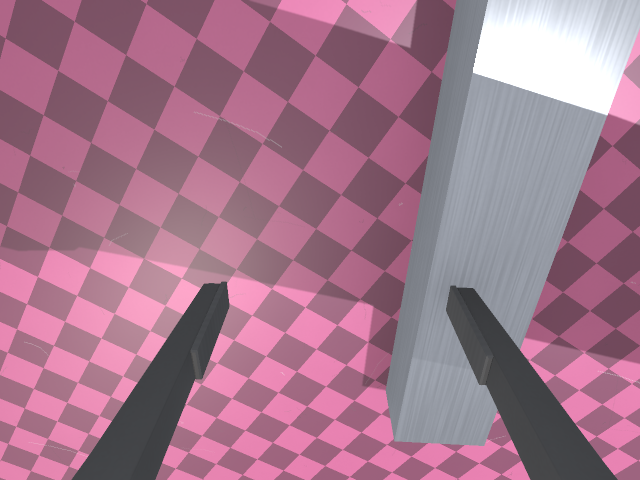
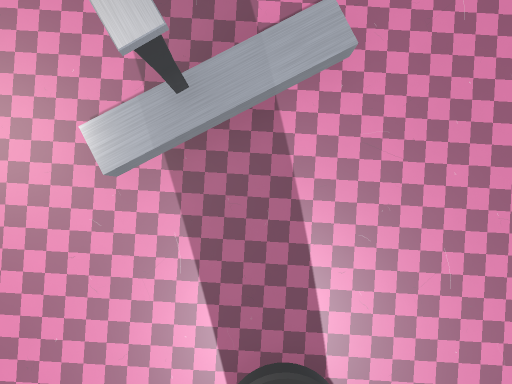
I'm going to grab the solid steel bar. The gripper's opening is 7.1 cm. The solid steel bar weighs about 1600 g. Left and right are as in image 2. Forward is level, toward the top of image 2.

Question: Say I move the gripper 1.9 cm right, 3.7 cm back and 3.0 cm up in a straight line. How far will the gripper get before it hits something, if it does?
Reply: All the way
